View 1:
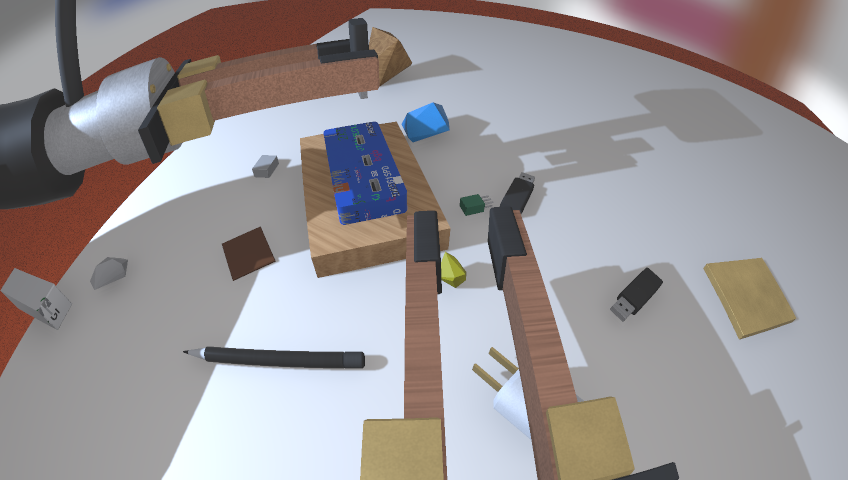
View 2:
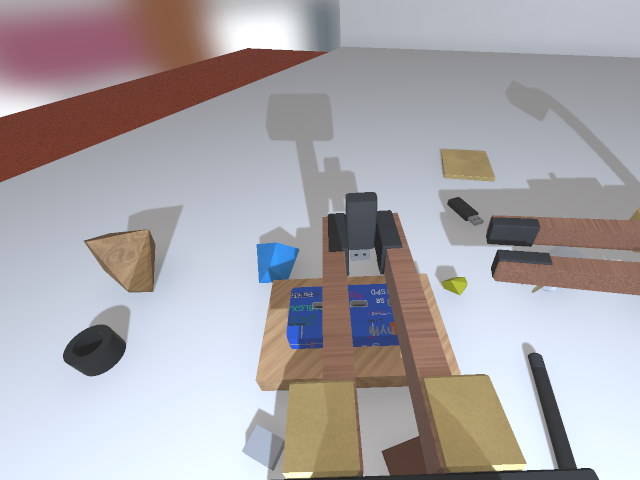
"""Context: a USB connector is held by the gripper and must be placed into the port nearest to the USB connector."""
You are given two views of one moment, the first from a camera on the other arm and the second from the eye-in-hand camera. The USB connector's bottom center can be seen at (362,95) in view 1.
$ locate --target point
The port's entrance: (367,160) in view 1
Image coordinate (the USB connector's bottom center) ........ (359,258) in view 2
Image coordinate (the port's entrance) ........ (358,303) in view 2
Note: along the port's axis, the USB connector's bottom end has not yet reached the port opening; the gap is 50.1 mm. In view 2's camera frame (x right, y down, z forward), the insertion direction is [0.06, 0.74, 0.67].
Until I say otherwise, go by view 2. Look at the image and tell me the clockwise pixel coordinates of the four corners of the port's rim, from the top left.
(350,301), (366,300), (367,306), (350,306)

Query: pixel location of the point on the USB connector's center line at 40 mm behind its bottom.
(361,208)

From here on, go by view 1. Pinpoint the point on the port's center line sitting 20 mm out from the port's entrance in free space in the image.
(364,135)

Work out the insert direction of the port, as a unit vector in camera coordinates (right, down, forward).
[-0.02, 0.68, 0.74]

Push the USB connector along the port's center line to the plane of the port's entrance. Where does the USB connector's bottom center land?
(368,160)

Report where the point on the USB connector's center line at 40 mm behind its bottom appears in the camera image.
(358,33)

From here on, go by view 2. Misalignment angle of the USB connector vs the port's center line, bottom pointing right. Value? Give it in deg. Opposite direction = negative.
0.0

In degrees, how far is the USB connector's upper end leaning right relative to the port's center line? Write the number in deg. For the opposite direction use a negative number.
0.0

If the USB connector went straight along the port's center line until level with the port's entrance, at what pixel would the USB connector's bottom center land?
(358,302)

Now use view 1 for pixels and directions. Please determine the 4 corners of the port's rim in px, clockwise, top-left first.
(362,156), (368,154), (372,164), (365,165)

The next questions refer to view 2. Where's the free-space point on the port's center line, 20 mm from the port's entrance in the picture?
(359,287)

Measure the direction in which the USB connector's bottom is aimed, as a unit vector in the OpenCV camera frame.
[0.06, 0.74, 0.67]

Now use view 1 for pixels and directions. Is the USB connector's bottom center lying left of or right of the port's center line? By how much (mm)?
right, 1 mm
